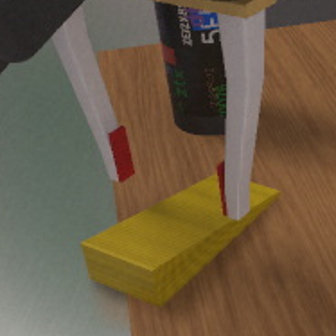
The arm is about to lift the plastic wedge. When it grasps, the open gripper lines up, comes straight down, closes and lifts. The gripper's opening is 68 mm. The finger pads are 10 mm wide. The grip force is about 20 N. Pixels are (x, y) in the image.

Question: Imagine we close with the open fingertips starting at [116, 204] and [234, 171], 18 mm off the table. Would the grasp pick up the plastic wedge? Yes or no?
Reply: No
